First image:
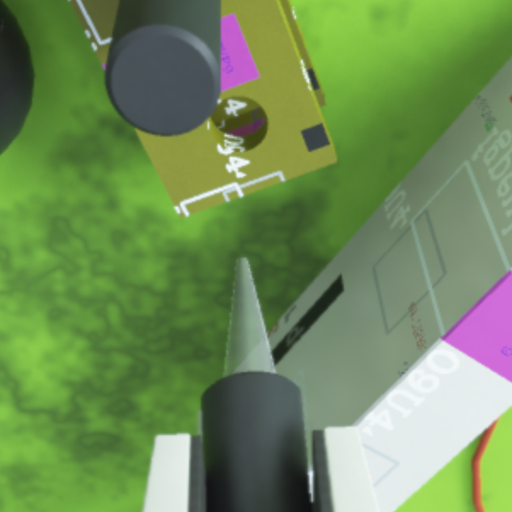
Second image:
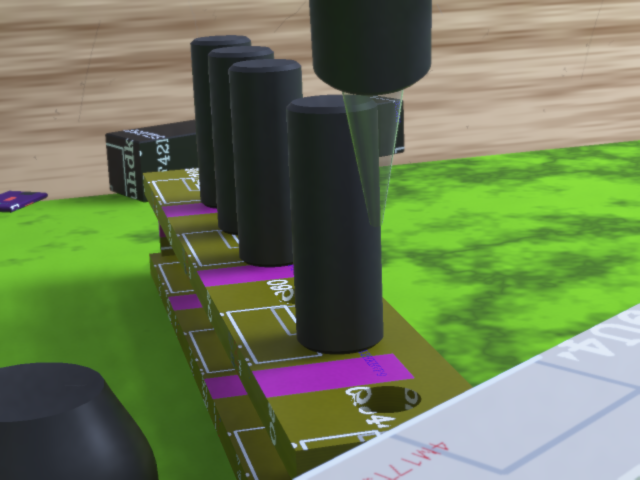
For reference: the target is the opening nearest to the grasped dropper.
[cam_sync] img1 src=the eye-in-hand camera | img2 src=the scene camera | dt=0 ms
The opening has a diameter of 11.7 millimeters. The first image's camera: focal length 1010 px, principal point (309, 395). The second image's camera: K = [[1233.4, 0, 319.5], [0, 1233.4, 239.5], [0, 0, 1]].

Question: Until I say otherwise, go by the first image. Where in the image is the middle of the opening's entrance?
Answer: (238, 124)
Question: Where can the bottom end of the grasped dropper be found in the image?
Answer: (242, 260)
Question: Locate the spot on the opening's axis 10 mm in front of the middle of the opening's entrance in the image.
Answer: (239, 148)
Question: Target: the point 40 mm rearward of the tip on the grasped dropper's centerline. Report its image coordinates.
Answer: (256, 467)
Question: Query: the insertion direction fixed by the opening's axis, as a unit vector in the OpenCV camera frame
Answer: [-0.07, -0.65, 0.76]
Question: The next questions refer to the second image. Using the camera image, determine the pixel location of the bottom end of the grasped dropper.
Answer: (376, 223)
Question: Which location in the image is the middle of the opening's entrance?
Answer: (386, 399)
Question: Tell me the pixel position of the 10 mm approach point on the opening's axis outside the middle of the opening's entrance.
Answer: (385, 343)
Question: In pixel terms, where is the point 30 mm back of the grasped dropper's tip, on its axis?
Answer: (371, 48)
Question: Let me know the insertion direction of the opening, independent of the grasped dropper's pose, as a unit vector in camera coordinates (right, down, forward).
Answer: [0.04, 0.96, 0.26]
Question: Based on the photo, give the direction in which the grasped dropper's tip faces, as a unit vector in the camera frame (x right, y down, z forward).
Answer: [0.05, 0.80, 0.60]
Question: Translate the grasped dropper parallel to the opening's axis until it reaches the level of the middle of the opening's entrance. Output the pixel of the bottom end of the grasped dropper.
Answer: (381, 423)
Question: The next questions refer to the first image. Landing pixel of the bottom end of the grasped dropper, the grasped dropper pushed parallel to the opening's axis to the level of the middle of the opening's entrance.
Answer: (239, 170)
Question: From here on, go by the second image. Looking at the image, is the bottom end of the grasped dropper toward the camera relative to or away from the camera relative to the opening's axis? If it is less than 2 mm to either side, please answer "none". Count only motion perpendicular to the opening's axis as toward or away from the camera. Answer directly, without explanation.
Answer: toward
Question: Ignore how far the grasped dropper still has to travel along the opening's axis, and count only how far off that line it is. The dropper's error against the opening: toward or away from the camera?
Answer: Toward
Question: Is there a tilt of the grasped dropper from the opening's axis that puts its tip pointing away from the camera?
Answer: yes
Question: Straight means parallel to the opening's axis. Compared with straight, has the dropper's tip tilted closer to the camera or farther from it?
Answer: Farther from the camera.
